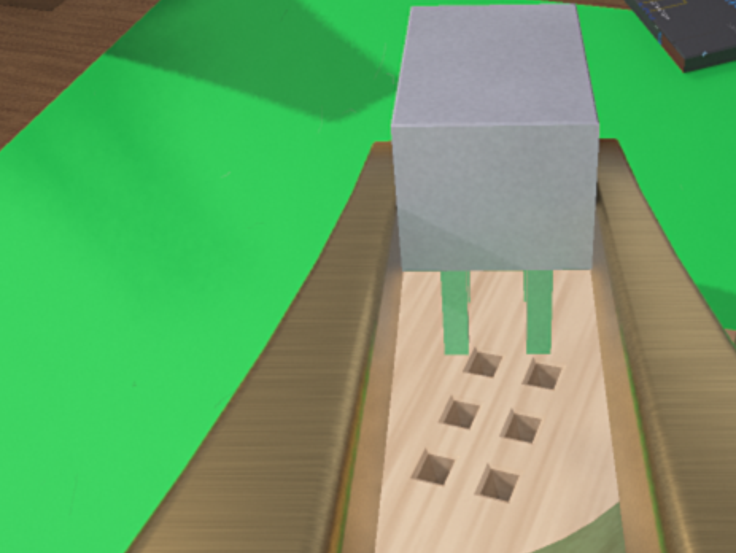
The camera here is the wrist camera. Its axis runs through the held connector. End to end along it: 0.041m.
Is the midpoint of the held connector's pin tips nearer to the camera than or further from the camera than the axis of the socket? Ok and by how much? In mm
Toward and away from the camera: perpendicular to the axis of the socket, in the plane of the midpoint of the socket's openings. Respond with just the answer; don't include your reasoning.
Nearer, 1.7 mm
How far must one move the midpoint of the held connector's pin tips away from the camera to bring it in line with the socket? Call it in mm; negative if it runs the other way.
1.7
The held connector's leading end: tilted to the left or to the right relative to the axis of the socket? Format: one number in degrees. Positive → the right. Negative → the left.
-10
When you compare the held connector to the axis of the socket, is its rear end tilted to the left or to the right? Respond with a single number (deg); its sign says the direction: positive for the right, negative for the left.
10
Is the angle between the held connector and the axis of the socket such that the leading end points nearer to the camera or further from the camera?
Nearer
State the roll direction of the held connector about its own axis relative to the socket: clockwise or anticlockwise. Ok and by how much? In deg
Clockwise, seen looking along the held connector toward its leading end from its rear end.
Anticlockwise, 22 degrees
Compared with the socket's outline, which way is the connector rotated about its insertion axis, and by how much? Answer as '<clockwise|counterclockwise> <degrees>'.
counterclockwise 22
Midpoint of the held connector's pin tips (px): [497, 295]
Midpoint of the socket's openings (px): [491, 418]
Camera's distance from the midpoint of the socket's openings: 18.2 cm
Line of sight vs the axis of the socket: 38 degrees
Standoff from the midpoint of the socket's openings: 31.6 mm
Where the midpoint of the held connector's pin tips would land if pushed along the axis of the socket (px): [525, 417]
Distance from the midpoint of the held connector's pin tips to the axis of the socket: 6.1 mm
